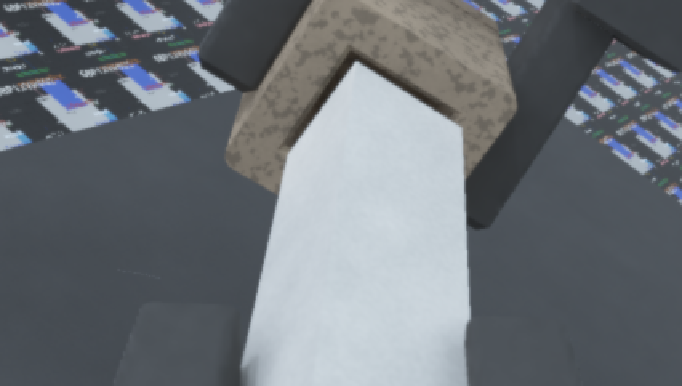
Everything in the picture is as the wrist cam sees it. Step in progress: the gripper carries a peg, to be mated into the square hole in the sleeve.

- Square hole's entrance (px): (369, 131)
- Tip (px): (374, 141)
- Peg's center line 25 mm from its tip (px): (365, 229)
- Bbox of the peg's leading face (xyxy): [287, 61, 461, 216]
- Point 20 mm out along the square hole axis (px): (366, 187)
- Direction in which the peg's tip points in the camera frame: [0.05, -0.46, 0.89]
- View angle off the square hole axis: 23 deg
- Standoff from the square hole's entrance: 0.0074 m
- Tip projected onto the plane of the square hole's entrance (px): (374, 122)
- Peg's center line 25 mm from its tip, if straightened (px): (371, 217)
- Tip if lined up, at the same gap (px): (368, 151)
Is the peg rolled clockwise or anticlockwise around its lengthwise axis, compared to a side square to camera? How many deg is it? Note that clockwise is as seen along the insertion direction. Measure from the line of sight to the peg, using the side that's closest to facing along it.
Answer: 29 deg clockwise
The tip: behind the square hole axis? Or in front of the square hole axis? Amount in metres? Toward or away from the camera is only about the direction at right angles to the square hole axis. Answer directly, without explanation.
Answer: 0.0017 m in front
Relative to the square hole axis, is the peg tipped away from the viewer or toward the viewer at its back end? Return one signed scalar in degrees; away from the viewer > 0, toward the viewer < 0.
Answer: 4
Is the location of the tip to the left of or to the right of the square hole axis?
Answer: Right
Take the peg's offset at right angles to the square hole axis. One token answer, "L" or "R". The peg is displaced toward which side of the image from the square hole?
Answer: R
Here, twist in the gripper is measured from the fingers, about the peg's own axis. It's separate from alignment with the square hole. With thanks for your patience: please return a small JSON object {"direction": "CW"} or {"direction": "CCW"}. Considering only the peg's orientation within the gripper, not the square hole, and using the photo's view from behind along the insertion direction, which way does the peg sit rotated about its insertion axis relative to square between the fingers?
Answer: {"direction": "CW"}
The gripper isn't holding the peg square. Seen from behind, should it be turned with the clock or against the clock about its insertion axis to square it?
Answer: It should be turned against the clock.
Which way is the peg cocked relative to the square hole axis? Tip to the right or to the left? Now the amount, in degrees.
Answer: 2 deg right
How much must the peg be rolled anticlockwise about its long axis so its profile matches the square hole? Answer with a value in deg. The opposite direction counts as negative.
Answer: 1
